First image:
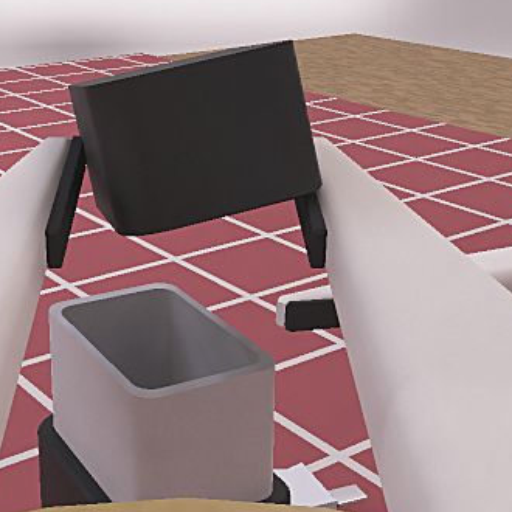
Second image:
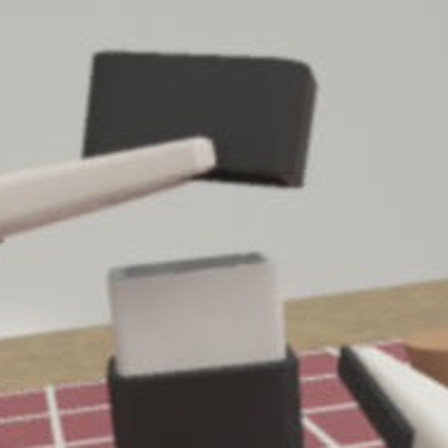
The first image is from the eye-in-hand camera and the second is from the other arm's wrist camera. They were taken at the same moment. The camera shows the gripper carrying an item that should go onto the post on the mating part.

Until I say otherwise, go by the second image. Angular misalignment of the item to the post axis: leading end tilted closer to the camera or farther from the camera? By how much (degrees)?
8 degrees closer
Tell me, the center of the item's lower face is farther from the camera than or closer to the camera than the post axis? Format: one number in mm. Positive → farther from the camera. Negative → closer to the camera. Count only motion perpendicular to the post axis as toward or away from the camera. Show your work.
The second image: leading end at [193, 174], post at [190, 265]
The first image: leading end at [199, 197], post at [155, 333]
Let g be the gap along the axis, d the offset away from the second image's camera, and s the offset to the right in the second image
s ≈ 2.4 mm
In the second image it looks 18.1 mm out along the axis: 0.99 g + 0.13 d = 18.1
In the first image it looks 6.9 mm across the axis (right is positive): -0.92 d - 0.39 s = 6.9
Solving: g = 19.4 mm, d = -8.5 mm
Final answer: -8.5
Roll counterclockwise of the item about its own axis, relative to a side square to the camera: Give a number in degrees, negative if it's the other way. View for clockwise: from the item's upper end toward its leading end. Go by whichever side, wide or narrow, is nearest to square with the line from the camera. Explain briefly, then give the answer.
Across its leading end, its midline runs from [94, 166] to [299, 182]
Square to the camera, that would run from [90, 163] to [298, 185]
So it's rolled about 13° clockwise
Final answer: -13
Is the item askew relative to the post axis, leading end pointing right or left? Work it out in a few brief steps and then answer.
Leading end at [193, 174]
20 mm back along its center line: [206, 72]
If it were straight, that would be at [184, 70]
The difference has a component of 22.4 px right
At about 5.12 px/mm, that's 22.4 / 5.12 = 4.4 mm
Its upper end leans asin(4.4 / 20) = 13° that way, so its leading end points left
Final answer: left
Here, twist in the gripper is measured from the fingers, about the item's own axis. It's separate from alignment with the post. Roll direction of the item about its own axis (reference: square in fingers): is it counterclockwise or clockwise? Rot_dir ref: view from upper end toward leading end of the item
counterclockwise
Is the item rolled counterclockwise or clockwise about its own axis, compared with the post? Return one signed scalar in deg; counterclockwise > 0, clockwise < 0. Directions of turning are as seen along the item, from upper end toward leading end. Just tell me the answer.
-16
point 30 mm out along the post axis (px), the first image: [152, 137]
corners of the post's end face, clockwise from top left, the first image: [42, 305], [167, 280], [284, 365], [139, 402]
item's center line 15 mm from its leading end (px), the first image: [177, 99]
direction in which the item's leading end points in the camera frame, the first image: [0.22, 0.97, 0.12]
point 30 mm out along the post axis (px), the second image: [176, 122]
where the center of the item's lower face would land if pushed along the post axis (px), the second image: [201, 269]
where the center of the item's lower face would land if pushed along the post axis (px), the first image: [199, 317]
